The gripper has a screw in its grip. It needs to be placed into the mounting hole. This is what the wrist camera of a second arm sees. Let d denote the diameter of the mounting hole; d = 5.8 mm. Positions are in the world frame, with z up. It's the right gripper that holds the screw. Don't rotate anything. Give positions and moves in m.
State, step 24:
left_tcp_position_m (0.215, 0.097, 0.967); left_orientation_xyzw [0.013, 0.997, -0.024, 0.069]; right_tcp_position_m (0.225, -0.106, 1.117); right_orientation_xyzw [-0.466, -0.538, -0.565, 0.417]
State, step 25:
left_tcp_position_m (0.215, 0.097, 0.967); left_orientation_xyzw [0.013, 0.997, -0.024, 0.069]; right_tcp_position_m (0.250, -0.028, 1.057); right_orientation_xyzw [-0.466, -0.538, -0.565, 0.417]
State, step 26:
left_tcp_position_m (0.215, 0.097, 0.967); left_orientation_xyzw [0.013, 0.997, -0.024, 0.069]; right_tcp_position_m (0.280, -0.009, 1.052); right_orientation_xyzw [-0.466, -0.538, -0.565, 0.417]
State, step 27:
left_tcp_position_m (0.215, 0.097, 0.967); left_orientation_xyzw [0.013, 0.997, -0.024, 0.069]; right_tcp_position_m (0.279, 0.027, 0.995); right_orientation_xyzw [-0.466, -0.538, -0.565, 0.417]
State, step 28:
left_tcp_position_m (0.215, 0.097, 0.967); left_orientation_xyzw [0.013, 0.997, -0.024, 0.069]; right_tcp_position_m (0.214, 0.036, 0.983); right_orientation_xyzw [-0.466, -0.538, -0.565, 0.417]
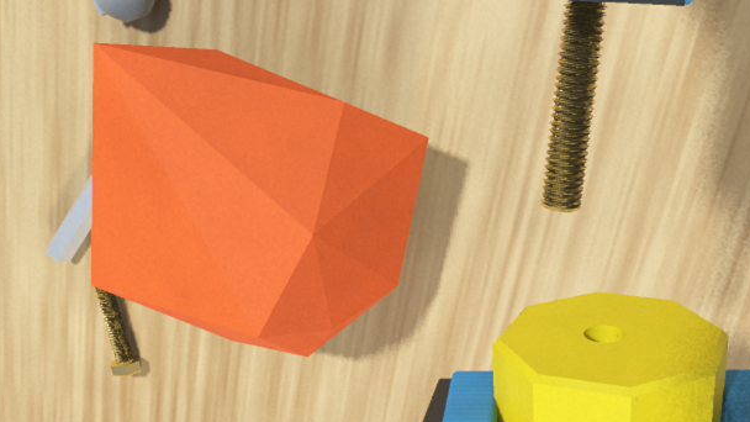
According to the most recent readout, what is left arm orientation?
[0.013, 0.997, -0.024, 0.069]

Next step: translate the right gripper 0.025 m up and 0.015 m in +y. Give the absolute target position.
(0.214, 0.051, 1.008)
